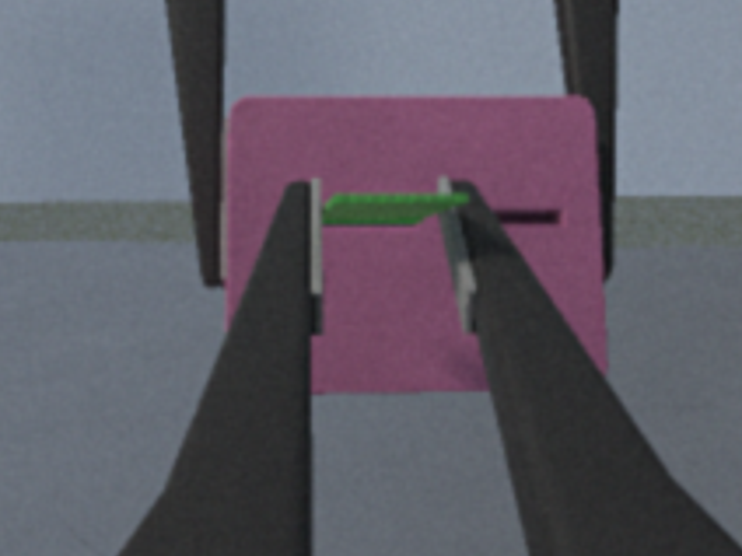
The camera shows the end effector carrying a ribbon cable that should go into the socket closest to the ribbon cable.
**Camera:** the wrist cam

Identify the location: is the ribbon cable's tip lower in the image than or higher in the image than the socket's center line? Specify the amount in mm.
0 mm
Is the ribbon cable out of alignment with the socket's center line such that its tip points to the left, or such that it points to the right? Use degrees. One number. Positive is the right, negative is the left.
0
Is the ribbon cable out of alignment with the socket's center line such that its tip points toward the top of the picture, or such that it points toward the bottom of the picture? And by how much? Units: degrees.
2 degrees down
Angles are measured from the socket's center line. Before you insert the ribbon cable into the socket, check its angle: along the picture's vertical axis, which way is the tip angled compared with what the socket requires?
Down
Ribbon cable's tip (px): [361, 221]
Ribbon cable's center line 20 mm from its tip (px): [379, 211]
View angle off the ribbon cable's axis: 6 degrees
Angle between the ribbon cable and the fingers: 30 degrees
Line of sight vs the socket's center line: 5 degrees
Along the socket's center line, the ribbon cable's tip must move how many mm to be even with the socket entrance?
Hard to tell when looking along the axis: about 6 to 23 mm. A side view would settle it.
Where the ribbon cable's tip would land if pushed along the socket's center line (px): [354, 223]
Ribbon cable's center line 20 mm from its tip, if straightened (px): [379, 217]
